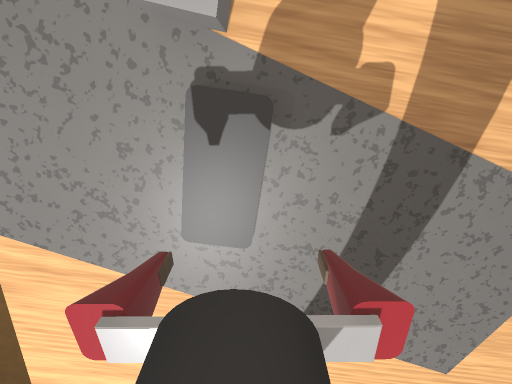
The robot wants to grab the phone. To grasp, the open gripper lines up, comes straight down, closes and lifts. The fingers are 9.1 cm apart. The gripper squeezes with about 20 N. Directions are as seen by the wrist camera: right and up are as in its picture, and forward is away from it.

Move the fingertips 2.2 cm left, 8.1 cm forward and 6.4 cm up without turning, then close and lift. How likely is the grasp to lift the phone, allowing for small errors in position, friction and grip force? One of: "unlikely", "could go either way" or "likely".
likely

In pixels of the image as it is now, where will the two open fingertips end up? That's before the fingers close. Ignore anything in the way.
[176, 168] and [273, 166]

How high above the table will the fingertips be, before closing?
0.6 cm
